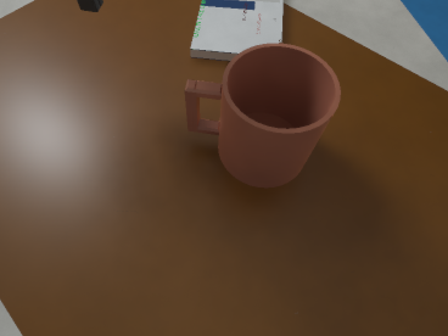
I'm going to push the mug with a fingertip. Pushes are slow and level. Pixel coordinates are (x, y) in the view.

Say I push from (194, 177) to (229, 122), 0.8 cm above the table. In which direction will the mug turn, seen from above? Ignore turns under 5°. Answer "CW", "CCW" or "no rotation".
CW

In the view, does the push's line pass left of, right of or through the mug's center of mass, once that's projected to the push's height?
Left of it

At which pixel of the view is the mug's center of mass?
(261, 123)

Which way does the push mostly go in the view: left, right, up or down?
up
